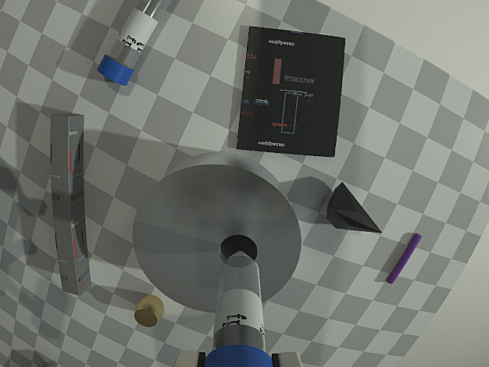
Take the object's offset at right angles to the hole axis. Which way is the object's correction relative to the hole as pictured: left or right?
Left

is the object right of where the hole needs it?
yes

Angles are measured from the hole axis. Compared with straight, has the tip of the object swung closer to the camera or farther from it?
closer

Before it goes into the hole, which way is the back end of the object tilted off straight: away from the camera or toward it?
The back end is tilted 4° away from the camera.

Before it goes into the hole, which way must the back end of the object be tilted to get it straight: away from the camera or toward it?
The back end must be tilted 4° toward the camera.

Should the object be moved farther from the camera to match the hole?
Yes

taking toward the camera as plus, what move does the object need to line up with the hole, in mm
-1.5 mm
